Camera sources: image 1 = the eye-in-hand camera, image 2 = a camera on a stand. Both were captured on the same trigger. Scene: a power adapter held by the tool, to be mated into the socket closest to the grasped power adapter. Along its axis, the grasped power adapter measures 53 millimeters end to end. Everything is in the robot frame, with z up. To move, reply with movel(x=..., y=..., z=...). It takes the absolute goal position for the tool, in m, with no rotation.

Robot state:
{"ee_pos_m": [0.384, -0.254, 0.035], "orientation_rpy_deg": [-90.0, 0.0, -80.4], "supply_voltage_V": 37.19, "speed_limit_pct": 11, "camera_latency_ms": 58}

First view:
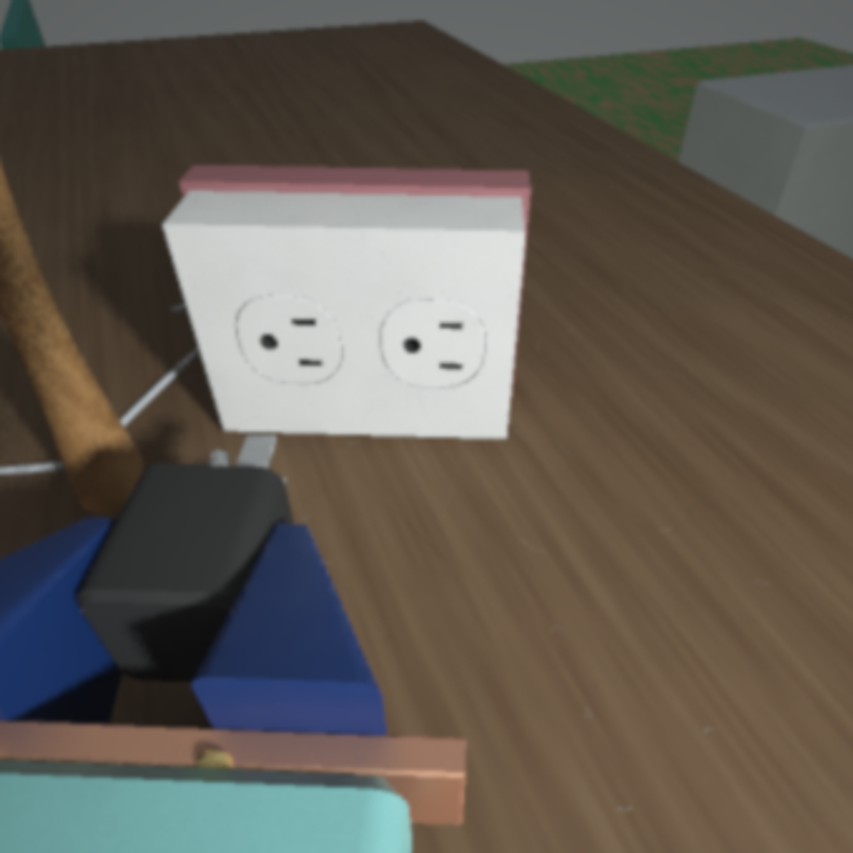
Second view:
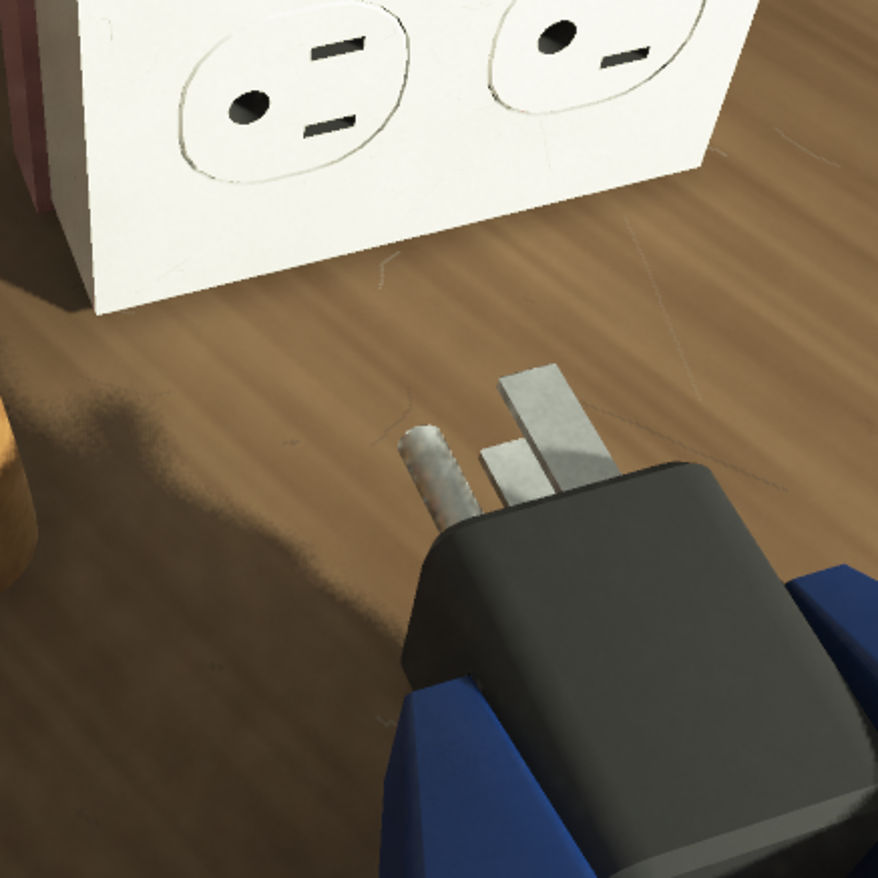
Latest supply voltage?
37.19 V
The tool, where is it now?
[0.384, -0.254, 0.035]
